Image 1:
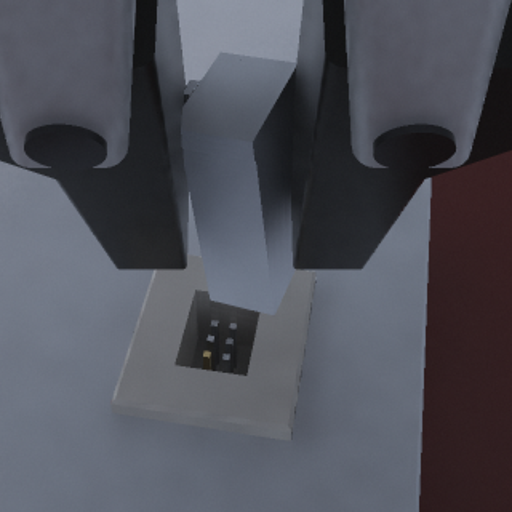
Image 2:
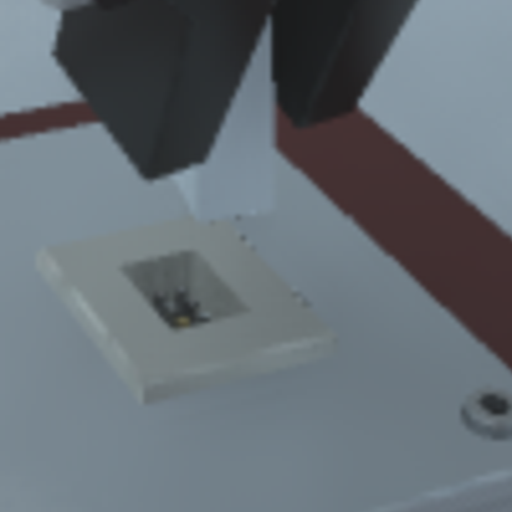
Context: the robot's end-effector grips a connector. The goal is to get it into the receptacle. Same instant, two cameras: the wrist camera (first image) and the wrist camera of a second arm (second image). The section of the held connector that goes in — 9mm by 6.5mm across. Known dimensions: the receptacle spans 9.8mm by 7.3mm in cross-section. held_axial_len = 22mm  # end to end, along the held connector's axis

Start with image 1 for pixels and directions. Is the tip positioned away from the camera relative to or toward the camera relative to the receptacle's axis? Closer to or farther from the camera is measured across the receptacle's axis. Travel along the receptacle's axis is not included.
away

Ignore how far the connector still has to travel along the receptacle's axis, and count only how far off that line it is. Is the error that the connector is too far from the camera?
Yes

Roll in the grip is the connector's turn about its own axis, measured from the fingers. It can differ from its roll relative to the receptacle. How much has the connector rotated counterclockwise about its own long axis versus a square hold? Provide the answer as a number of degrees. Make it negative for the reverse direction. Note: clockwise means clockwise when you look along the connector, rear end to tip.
-22

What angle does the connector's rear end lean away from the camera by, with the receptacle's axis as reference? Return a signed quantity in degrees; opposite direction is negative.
1

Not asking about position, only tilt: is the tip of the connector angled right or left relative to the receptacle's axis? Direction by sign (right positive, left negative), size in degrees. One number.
6

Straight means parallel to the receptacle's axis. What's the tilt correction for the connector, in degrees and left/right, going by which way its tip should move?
6° left

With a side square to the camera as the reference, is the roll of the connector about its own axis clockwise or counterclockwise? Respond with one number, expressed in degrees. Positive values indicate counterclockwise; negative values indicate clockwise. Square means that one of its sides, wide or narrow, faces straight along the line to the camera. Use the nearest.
-26

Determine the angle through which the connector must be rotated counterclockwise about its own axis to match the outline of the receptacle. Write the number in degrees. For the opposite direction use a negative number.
12

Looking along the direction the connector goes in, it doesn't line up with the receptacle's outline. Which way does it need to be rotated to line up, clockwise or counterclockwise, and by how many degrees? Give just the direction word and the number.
counterclockwise 12

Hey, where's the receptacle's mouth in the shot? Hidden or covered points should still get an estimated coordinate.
(220, 331)

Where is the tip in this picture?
(259, 275)

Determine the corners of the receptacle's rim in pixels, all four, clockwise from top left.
(195, 289), (262, 299), (246, 376), (174, 365)

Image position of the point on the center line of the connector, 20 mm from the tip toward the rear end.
(237, 112)

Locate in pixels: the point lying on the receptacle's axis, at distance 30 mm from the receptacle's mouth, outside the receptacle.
(213, 100)

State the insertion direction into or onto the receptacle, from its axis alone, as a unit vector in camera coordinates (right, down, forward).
[0.00, 0.70, 0.71]

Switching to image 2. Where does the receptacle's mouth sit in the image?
(183, 288)

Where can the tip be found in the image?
(219, 189)

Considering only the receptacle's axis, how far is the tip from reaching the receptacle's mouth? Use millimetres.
7.7 mm

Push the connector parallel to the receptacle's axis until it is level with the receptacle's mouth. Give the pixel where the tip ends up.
(213, 269)

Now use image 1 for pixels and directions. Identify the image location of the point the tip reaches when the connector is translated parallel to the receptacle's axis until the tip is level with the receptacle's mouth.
(258, 323)
